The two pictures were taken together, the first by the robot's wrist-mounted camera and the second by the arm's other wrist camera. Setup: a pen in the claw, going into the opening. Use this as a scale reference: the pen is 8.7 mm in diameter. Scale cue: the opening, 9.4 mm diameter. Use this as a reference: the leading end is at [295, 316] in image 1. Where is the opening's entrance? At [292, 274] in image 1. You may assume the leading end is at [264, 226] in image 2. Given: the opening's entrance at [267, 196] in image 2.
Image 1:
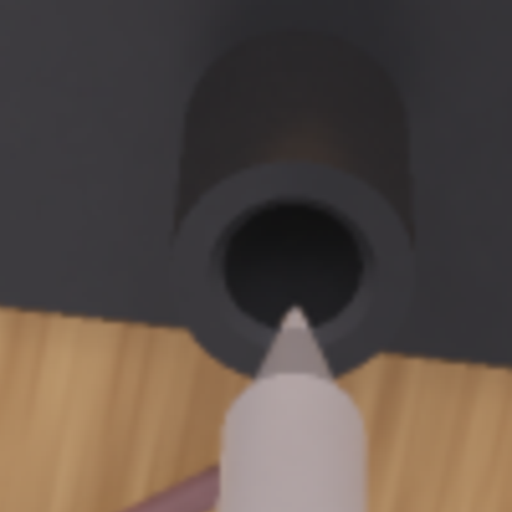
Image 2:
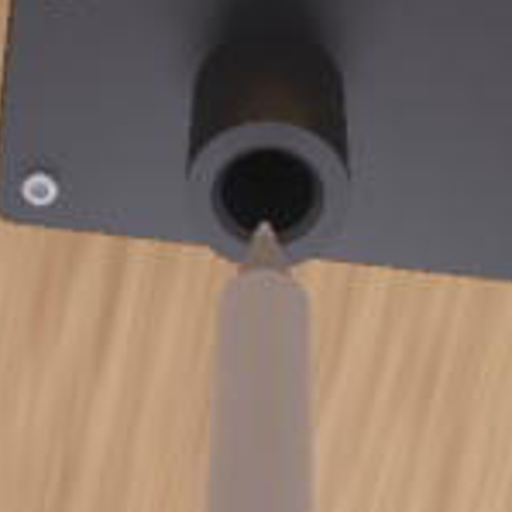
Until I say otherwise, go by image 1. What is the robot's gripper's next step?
It's lined up and straight, so push it straight in.
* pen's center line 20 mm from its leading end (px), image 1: [293, 463]
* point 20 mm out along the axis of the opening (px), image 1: [289, 414]
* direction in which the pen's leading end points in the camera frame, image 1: [0.00, -0.31, 0.95]
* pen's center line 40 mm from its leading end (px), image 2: [260, 453]
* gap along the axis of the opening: 6.3 mm
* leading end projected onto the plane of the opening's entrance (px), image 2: [265, 196]
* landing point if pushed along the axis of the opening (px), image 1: [296, 274]
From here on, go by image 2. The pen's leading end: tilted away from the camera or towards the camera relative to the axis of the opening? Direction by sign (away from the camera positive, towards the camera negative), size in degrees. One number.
0
